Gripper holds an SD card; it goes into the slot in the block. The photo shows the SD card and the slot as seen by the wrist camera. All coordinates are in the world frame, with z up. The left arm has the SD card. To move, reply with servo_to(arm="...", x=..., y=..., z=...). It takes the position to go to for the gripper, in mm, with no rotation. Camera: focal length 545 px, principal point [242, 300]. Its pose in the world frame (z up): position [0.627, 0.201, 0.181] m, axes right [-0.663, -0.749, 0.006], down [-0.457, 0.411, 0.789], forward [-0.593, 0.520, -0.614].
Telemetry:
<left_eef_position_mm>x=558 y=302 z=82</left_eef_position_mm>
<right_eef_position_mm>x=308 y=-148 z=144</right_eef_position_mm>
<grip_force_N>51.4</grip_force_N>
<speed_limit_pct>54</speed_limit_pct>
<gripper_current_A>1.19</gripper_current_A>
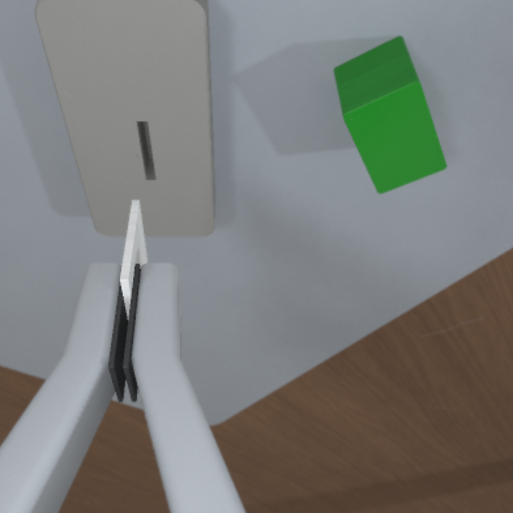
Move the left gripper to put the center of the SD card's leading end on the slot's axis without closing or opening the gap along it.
servo_to(arm="left", x=557, y=308, z=82)

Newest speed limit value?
54%
